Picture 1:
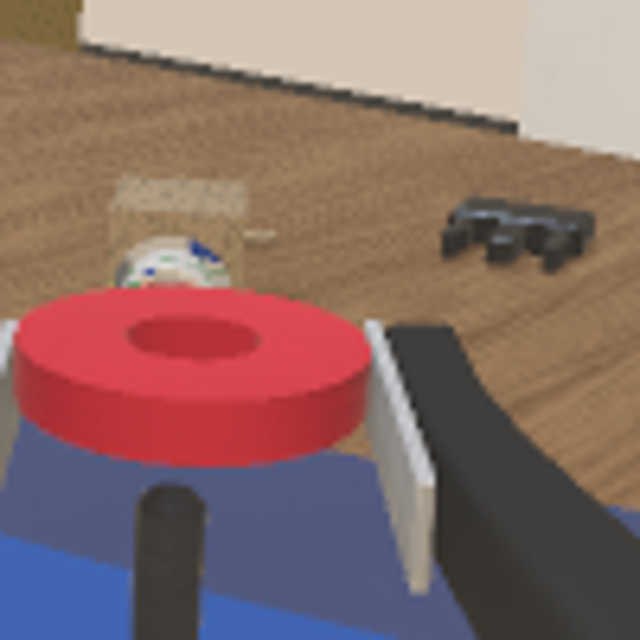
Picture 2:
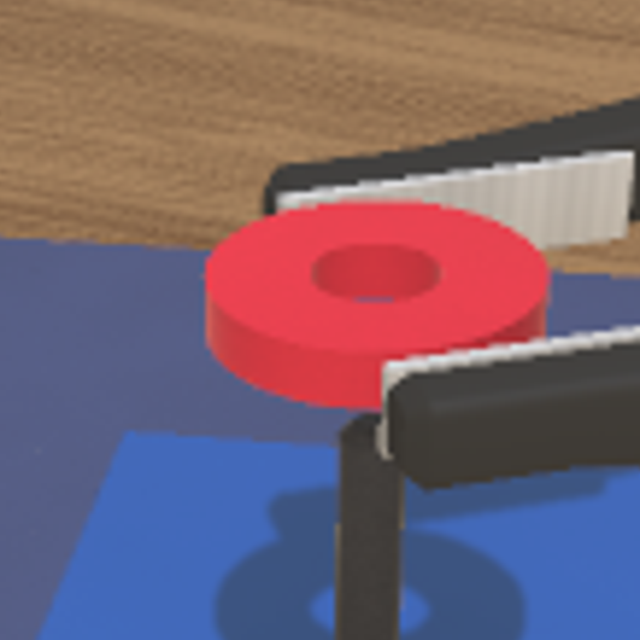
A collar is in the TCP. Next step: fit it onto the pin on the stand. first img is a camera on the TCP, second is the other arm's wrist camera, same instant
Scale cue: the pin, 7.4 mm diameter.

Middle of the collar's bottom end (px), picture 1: (190, 399)
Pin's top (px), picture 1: (172, 492)
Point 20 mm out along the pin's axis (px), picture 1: (181, 309)
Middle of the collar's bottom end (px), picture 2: (374, 329)
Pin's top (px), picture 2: (372, 424)
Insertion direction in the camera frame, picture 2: [0.03, 0.80, 0.60]
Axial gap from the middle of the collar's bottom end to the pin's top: 11 mm
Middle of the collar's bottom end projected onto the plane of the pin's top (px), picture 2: (371, 418)
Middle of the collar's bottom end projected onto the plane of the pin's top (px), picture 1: (185, 494)

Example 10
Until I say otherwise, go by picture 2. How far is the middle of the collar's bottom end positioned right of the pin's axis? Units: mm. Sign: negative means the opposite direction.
0

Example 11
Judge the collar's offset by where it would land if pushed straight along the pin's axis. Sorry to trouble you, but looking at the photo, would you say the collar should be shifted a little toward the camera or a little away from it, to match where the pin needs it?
toward

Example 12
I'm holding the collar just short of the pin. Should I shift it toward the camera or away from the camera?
I should shift it toward the camera.
